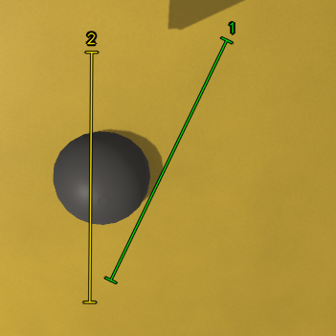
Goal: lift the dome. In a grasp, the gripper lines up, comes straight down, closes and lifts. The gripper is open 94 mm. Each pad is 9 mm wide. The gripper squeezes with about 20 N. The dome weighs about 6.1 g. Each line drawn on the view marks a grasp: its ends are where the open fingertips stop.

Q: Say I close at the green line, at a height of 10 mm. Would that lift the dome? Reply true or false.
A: false
